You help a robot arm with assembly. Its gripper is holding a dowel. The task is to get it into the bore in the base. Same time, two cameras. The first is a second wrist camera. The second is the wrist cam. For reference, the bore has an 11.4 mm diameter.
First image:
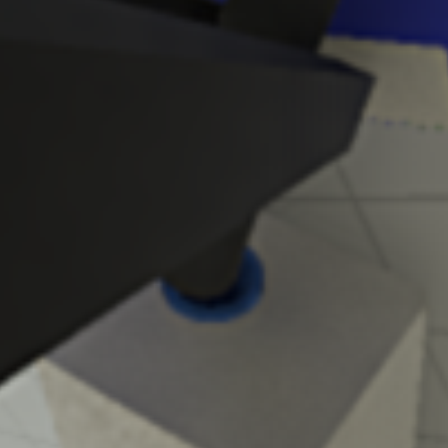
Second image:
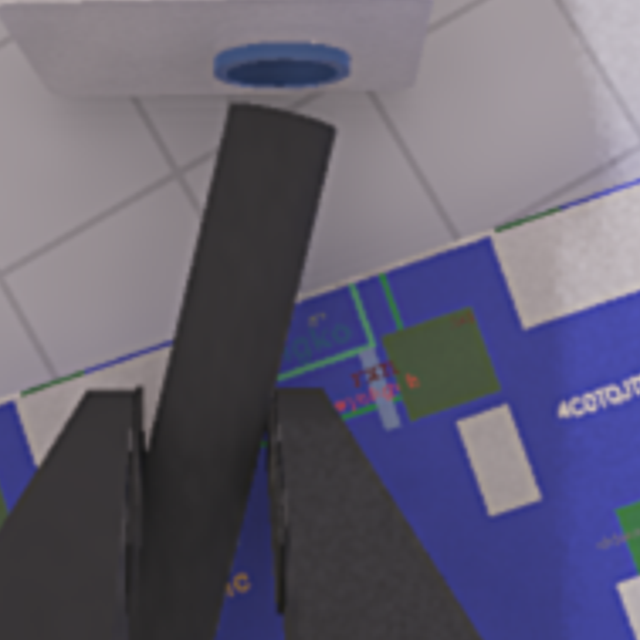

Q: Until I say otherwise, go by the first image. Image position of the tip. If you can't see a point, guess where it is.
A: (195, 261)

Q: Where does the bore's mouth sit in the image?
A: (211, 274)

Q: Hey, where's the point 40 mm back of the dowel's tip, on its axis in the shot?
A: (273, 24)

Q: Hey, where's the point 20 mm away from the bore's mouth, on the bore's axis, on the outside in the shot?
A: (204, 161)

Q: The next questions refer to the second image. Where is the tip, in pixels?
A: (283, 116)

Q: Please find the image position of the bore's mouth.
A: (282, 73)

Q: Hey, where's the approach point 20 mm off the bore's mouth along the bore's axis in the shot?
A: (283, 268)

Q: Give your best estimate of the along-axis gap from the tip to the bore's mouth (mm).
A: 5.1 mm

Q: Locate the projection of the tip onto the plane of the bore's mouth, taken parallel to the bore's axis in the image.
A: (282, 66)

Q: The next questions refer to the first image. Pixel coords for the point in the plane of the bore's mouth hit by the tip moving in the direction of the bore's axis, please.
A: (197, 288)

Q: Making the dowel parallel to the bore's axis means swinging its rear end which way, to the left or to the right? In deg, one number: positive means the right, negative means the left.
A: -14

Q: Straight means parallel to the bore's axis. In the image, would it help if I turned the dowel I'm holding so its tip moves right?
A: Yes

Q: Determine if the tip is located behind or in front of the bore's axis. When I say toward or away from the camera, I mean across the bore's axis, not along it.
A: In front

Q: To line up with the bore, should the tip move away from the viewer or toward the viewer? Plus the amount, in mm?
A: Away, 2.2 mm

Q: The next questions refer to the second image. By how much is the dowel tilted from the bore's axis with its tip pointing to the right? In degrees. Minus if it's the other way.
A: 14

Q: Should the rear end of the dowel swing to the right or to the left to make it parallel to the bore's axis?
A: Right
